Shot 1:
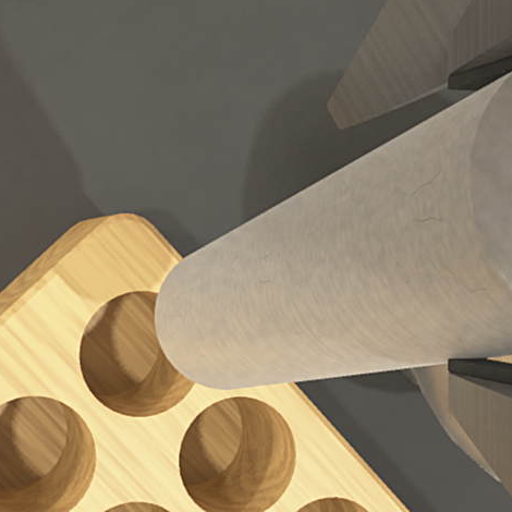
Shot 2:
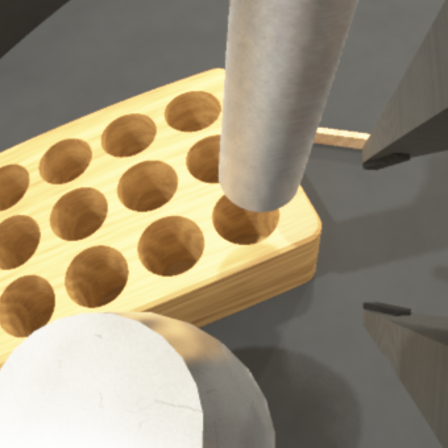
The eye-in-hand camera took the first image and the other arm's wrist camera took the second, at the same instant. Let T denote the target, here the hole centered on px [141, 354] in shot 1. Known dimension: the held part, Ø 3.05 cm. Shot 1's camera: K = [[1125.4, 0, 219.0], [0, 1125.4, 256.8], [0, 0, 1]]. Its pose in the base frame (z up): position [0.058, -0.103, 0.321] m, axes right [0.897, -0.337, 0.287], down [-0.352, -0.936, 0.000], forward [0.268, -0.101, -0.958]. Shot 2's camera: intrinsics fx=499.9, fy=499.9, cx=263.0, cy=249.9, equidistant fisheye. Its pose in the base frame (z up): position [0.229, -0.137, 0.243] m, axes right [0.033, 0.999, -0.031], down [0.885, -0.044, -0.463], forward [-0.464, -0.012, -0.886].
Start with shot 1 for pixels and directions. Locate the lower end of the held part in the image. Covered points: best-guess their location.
(224, 317)
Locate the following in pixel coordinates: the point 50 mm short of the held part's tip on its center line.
(310, 289)
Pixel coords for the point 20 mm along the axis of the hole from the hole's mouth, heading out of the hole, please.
(160, 361)
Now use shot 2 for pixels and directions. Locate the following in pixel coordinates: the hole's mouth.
(245, 215)
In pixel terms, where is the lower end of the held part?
(259, 176)
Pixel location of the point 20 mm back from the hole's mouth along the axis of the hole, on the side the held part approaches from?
(242, 190)
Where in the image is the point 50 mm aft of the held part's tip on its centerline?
(276, 84)
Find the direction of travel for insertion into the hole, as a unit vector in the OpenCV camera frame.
[0.03, 0.46, 0.89]
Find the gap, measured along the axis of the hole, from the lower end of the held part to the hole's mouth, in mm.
45.1 mm
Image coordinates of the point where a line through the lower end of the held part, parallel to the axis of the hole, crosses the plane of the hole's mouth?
(263, 235)
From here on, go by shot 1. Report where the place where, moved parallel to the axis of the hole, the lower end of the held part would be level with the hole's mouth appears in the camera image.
(172, 308)
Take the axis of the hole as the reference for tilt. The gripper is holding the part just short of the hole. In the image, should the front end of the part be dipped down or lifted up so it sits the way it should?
up
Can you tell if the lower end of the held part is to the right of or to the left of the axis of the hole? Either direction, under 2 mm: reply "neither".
right
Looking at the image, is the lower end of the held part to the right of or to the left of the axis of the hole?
right
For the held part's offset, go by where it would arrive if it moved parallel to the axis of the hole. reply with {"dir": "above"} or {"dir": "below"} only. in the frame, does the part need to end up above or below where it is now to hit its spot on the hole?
{"dir": "below"}
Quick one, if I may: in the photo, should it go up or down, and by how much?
Down, 11.2 mm
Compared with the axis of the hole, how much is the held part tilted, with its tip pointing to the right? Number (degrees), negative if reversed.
0
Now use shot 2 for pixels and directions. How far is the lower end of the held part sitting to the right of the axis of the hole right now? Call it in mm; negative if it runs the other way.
7.2
